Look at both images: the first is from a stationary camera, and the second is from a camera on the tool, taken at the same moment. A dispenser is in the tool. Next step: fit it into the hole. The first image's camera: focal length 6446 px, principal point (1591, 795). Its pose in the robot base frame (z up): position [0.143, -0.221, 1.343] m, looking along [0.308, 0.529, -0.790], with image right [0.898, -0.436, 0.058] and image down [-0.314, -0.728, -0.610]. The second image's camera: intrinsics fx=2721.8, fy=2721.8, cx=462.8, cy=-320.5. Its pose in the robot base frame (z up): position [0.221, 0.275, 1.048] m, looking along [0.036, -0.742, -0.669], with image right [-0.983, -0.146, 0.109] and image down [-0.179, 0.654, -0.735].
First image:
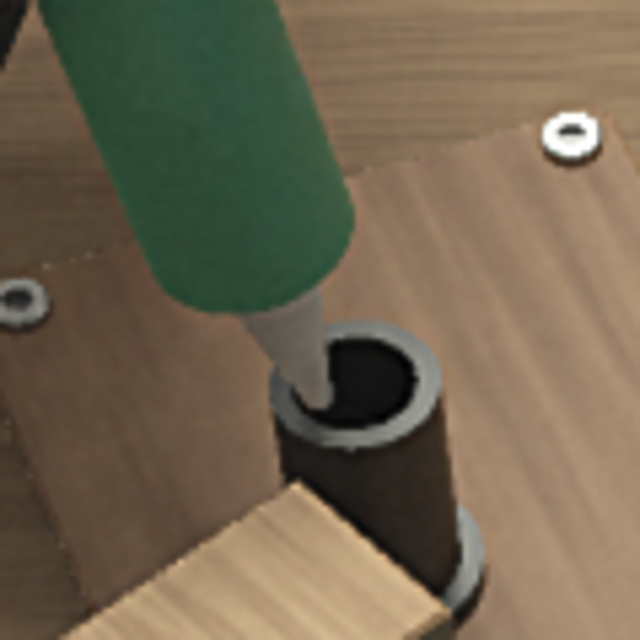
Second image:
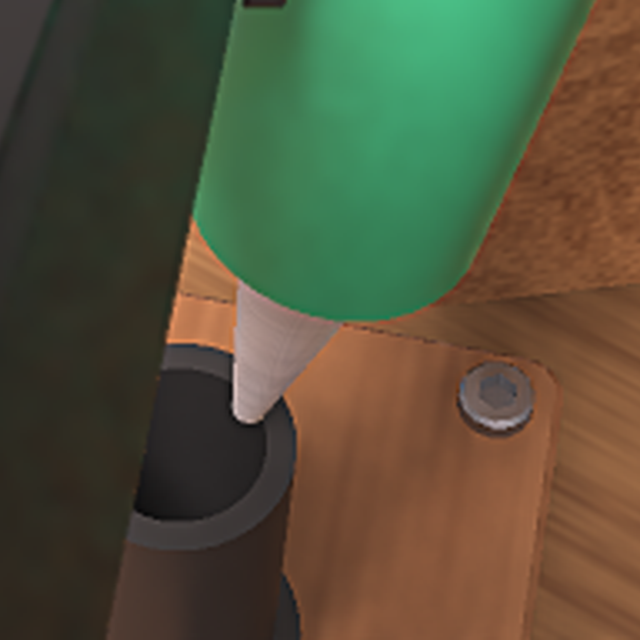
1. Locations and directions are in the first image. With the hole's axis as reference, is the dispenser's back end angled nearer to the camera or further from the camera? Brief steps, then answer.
If it were straight, the dispenser would be seen about 42° from end-on
It's seen about 40° from end-on
Its back end leans 42 - 40 = 2° nearer to the camera, so its tip points further from the camera
Answer: Nearer

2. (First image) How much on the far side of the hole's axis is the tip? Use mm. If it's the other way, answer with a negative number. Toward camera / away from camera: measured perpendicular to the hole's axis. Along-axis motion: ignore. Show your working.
The first image: tip at (318, 400), hole at (354, 383)
The second image: tip at (248, 408), hole at (179, 443)
Let g be the gap along the axis, d the offset away from the first image's camera, and s the offset to the right in the first image
s ≈ -3.5 mm
In the first image it looks -1.1 mm out along the axis: 0.66 g + 0.75 d = -1.1
In the second image it looks 2.5 mm out along the axis: 0.53 g - 0.79 d + 0.32 s = 2.5
Solving: g = 2.0 mm, d = -3.2 mm
Answer: -3.2

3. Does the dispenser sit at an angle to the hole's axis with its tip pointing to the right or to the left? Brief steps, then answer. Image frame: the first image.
Tip at (318, 400)
50 mm back along its center line: (178, 54)
If it were straight, that would be at (261, 19)
The difference has a component of 87.8 px to the left
At about 11.81 px/mm, that's 87.8 / 11.81 = 7.4 mm
Its back end leans asin(7.4 / 50) = 9° that way, so its tip points to the right
Answer: Right

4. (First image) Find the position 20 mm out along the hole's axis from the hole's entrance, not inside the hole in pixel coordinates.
(334, 237)

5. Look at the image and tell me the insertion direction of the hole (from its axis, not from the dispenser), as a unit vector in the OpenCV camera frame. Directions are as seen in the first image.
[-0.06, 0.61, 0.79]

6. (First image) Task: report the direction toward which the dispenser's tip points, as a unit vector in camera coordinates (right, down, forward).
[0.08, 0.54, 0.84]

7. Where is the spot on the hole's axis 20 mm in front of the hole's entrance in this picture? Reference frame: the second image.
(192, 268)

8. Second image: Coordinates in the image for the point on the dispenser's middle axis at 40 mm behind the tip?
(394, 40)

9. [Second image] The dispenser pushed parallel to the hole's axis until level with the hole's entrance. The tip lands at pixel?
(247, 424)

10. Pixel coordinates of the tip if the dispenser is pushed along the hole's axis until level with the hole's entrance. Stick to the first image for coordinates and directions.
(320, 414)
